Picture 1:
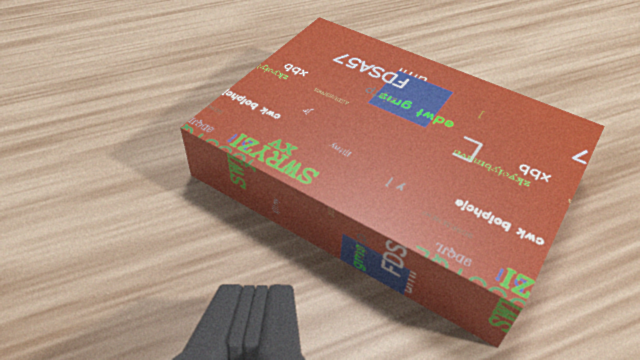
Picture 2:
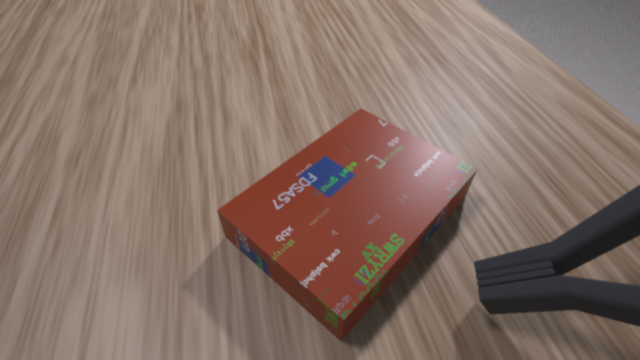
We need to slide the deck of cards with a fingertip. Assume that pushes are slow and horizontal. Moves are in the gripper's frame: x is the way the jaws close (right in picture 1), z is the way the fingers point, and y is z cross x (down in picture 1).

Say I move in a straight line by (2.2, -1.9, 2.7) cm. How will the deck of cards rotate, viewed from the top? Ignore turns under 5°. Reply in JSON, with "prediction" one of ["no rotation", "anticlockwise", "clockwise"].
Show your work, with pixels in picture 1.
The push goes from (256, 310) to (354, 190).
In picture 1, it goes mostly up.
The center of mass is at (391, 151). Projected to the push's height, it's at (392, 147).
The push's line passes through the center of mass.
Pushing up, through the center of mass, slides it with almost no turn.
Answer: {"prediction": "no rotation"}

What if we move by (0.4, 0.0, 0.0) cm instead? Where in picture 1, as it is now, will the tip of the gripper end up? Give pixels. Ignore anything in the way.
(274, 310)

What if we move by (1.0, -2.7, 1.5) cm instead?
(305, 169)

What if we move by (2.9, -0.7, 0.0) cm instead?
(397, 280)

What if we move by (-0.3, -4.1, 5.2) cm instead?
(260, 92)
